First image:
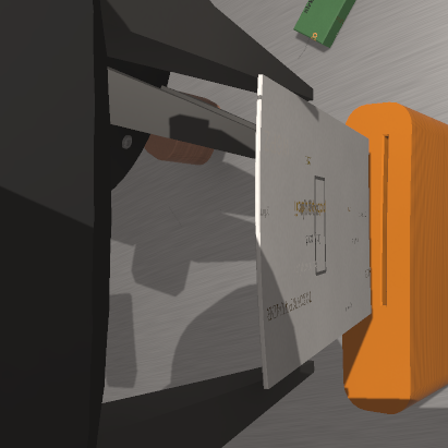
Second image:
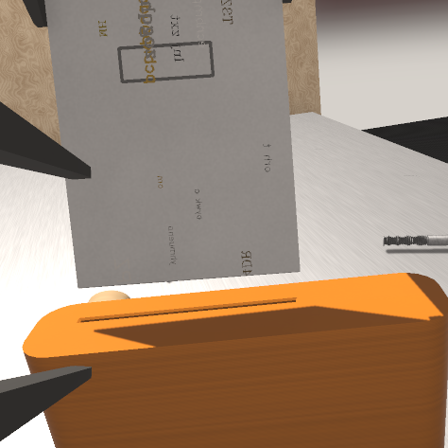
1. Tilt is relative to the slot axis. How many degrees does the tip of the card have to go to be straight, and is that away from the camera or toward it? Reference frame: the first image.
18°, toward the camera

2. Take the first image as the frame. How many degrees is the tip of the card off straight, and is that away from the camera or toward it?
18°, away from the camera

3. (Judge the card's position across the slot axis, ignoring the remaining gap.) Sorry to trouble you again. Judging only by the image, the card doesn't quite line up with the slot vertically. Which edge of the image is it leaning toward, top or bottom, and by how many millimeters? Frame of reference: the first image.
Bottom, 2.0 mm

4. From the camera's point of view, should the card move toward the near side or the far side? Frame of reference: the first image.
Toward the near side.

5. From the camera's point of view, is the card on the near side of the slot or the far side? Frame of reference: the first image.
The far side.

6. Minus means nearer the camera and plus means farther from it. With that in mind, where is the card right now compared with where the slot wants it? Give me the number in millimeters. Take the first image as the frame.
+0.8 mm
